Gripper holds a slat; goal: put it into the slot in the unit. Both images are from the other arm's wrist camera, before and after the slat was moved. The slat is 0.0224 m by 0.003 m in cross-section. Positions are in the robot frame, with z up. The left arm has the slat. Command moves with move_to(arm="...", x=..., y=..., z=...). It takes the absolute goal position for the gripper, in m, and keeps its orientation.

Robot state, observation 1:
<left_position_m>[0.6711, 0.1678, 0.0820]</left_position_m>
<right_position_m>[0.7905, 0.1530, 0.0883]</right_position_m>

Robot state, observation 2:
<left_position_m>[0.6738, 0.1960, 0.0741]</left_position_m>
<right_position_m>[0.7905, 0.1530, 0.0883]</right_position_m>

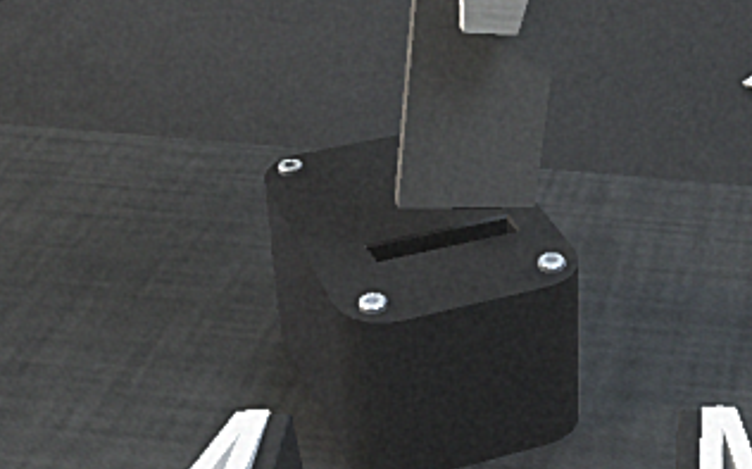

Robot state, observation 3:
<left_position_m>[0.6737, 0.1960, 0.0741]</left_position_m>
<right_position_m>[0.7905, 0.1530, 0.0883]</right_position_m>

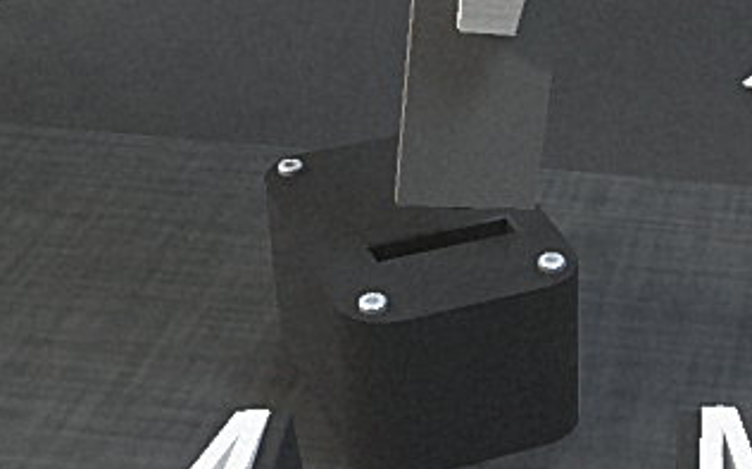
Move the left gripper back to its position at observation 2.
move_to(arm="left", x=0.6738, y=0.1960, z=0.0741)
